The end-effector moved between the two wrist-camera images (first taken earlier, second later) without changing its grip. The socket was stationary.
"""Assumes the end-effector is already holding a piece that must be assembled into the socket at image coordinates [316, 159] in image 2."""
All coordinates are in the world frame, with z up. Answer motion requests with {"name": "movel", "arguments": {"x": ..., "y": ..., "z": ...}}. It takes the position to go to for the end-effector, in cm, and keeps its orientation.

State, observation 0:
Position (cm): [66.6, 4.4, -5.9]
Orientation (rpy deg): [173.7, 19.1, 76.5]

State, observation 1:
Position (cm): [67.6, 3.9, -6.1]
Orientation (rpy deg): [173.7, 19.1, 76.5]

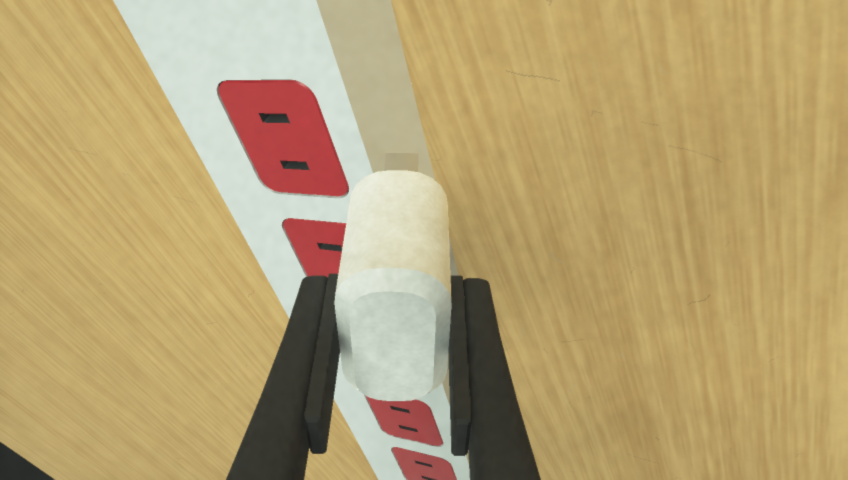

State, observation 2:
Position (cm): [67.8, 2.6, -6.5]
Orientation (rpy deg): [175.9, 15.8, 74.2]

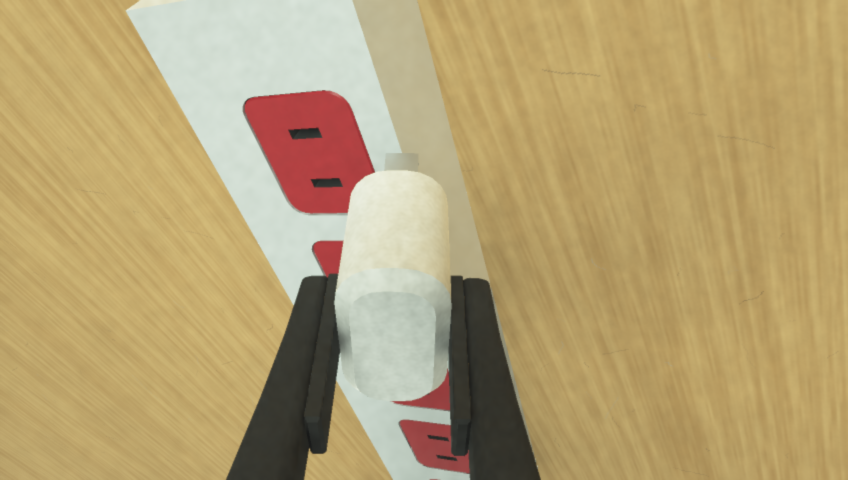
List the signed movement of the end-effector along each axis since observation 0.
[1.2, -1.8, -0.6]
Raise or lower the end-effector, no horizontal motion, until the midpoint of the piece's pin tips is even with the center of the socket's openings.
{"name": "movel", "arguments": {"x": 67.8, "y": 2.6, "z": -6.8}}
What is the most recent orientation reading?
[175.9, 15.8, 74.2]
